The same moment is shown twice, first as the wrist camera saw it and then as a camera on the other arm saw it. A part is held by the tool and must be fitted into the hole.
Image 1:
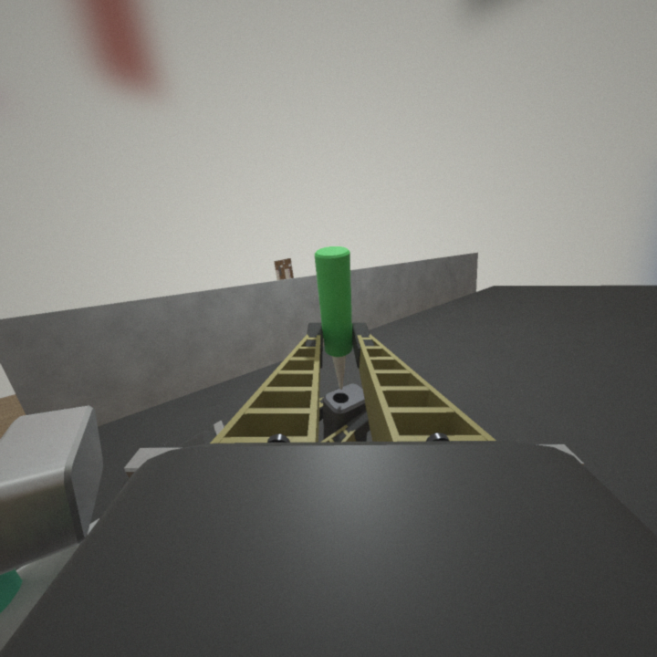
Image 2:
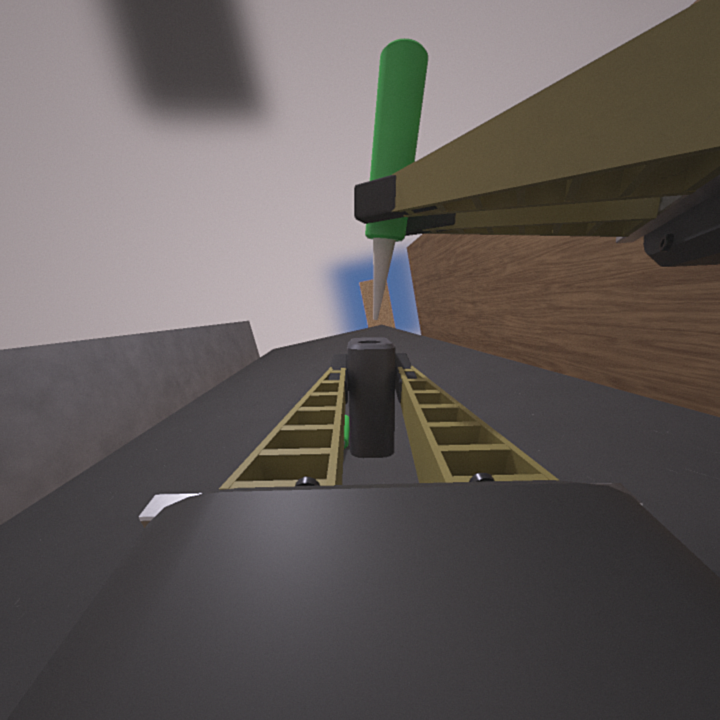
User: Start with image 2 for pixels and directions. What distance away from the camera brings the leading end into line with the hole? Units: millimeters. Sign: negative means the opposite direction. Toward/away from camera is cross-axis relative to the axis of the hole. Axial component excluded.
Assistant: 1.8

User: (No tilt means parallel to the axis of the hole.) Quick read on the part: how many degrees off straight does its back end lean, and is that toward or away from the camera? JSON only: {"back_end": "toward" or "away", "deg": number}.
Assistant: {"back_end": "toward", "deg": 9}

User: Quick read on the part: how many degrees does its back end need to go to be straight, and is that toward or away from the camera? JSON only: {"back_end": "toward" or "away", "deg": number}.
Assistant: {"back_end": "away", "deg": 9}

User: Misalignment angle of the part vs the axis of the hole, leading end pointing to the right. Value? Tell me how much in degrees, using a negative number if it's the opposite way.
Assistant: -6

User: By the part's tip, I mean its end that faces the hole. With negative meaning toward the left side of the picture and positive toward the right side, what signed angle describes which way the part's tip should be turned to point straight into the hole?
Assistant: +6°
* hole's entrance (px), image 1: [340, 397]
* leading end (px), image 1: [341, 388]
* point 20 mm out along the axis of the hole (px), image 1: [341, 374]
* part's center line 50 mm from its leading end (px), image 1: [337, 326]
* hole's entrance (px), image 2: [369, 342]
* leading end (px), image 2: [375, 319]
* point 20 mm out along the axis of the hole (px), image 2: [369, 299]
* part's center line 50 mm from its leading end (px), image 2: [389, 196]
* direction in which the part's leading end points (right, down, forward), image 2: [-0.09, 0.93, 0.34]
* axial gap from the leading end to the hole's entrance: 10.7 mm
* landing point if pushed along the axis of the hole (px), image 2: [375, 342]
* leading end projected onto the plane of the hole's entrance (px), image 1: [340, 401]
